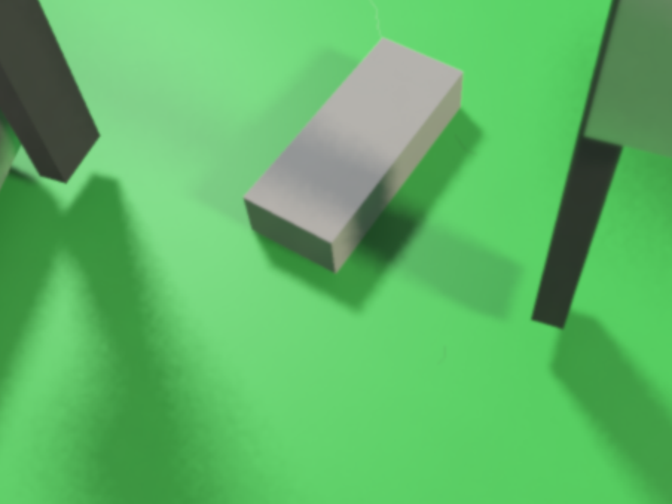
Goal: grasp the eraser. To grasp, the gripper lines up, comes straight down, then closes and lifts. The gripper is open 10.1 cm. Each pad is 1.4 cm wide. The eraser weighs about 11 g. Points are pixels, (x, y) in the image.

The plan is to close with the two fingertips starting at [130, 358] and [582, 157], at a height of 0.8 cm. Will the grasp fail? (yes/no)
yes
